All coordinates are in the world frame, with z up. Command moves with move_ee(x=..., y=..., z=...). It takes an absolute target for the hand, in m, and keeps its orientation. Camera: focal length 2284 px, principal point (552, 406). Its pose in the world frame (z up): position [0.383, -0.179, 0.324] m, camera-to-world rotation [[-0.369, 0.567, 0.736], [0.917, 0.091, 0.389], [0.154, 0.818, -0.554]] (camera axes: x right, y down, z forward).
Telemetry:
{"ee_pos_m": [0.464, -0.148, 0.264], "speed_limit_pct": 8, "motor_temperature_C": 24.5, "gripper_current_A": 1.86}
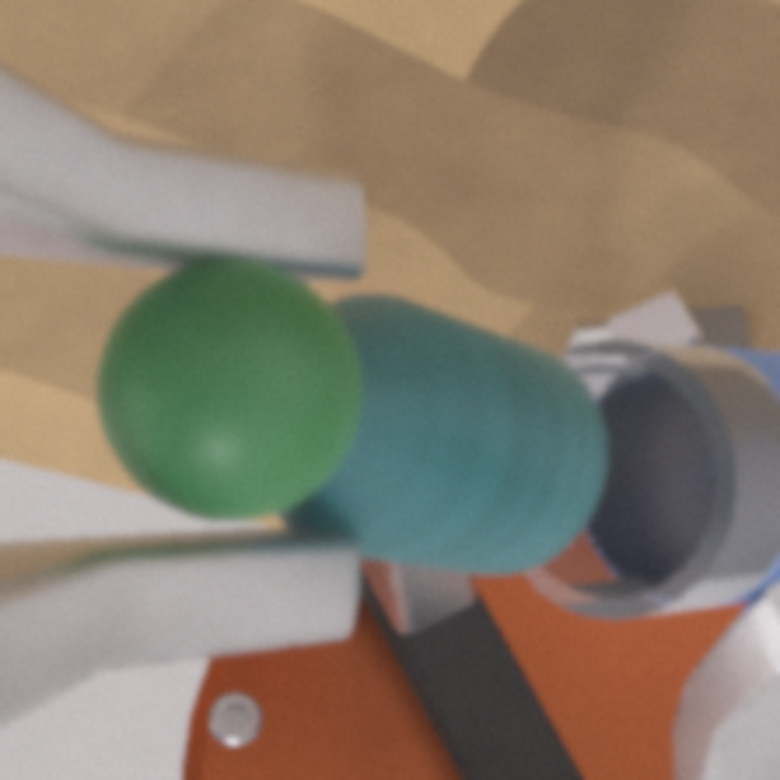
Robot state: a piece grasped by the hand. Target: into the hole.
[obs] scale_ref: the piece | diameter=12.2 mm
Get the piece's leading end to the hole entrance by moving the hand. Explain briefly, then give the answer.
Now at [0.464, -0.148, 0.264]
Move by [0.005, 0.009, -0.003]
x: 0.464 + 0.005 = 0.469
y: -0.148 + 0.009 = -0.139
z: 0.264 - 0.003 = 0.261
Answer: move_ee(x=0.469, y=-0.139, z=0.261)

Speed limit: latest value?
8%

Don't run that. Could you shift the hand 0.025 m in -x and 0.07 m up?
move_ee(x=0.439, y=-0.148, z=0.334)
